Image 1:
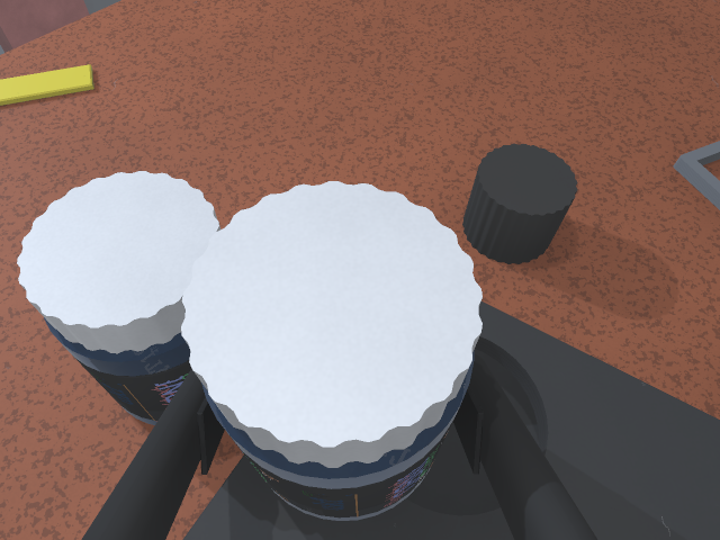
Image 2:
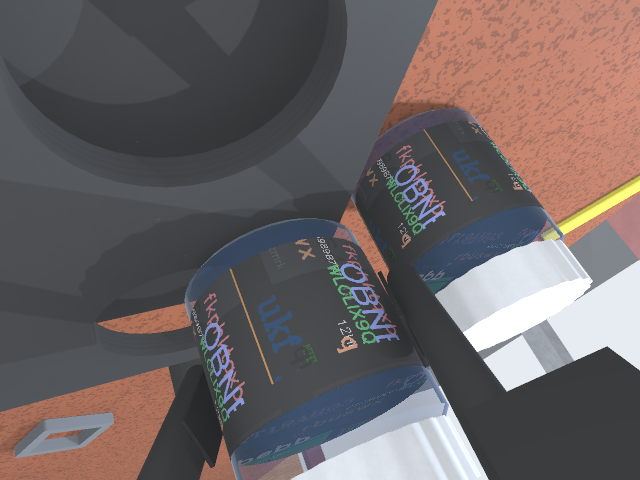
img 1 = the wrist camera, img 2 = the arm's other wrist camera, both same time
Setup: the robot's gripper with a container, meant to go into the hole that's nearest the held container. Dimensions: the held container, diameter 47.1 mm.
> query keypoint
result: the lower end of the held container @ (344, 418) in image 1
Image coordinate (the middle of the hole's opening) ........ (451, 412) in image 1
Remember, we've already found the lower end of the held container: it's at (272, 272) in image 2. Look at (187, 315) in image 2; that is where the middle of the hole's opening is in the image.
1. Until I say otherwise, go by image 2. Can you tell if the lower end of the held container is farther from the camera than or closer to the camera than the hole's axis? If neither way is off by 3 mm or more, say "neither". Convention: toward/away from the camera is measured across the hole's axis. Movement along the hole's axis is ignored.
Closer
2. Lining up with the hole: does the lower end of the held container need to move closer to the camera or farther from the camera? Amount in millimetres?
Farther, 10.8 mm
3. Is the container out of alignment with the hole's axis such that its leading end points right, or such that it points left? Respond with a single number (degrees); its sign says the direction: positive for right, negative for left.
-1
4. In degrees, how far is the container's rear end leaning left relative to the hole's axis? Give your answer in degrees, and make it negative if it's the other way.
-1
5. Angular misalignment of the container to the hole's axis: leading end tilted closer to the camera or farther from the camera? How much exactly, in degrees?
Farther, 3°
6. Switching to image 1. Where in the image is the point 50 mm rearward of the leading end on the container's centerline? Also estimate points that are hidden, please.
(335, 330)
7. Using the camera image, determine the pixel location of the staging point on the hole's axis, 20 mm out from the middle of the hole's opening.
(466, 381)
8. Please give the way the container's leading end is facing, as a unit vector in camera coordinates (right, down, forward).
[0.03, 0.52, 0.85]
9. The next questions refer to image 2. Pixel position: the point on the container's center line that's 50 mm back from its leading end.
(353, 464)
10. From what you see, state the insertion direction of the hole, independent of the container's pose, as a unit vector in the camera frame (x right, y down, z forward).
[-0.36, -0.81, 0.47]
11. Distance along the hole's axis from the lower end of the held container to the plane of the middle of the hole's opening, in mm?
1.3 mm
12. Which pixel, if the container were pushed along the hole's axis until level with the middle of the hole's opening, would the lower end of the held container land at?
(270, 268)
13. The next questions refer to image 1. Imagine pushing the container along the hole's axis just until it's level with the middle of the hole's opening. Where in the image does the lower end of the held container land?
(344, 420)
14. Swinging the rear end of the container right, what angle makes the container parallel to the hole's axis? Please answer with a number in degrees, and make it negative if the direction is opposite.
1
